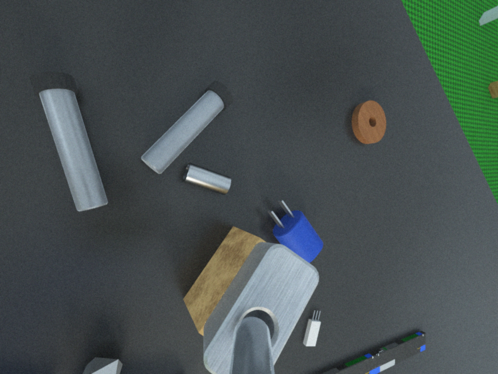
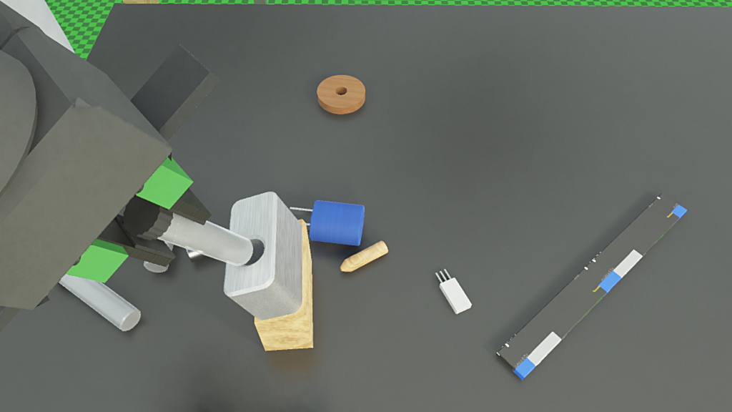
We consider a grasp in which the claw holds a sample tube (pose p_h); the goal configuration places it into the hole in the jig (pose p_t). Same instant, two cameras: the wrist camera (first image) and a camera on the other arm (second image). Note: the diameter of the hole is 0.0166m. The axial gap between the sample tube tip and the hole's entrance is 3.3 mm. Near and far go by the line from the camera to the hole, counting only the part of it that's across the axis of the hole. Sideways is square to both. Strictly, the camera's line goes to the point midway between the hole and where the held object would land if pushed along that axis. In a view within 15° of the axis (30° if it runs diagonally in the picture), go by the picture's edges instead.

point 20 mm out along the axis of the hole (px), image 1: (269, 350)
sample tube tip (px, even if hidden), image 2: (241, 251)
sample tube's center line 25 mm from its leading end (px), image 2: (213, 240)
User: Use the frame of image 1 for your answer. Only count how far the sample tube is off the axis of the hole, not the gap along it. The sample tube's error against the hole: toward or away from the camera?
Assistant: Toward
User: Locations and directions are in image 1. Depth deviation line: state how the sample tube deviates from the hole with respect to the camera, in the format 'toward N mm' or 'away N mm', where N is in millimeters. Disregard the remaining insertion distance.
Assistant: toward 1.8 mm
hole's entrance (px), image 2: (249, 250)
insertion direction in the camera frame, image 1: [-0.18, 0.19, 0.97]
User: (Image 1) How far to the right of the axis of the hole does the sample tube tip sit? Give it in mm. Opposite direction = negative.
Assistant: -3.1
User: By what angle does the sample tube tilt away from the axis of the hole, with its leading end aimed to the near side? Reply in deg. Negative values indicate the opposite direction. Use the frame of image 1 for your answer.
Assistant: 4
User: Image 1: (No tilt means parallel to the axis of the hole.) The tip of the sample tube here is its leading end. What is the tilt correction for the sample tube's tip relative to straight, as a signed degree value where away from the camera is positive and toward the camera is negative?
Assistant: +4°
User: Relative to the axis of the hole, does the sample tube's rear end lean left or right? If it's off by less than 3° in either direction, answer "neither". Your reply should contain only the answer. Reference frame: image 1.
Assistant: left
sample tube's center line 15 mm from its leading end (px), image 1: (251, 357)
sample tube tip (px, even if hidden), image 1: (251, 333)
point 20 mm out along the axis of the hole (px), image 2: (230, 232)
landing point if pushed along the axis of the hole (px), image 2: (244, 254)
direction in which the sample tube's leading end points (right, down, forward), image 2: [0.36, 0.30, 0.88]
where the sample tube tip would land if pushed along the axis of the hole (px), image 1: (250, 330)
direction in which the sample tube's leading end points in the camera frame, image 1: [0.02, 0.01, 1.00]
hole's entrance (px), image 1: (258, 330)
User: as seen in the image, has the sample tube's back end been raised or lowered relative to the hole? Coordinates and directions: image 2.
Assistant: it's been lowered.
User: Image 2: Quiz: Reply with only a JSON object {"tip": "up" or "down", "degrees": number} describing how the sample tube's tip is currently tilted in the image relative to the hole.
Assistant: {"tip": "up", "degrees": 12}
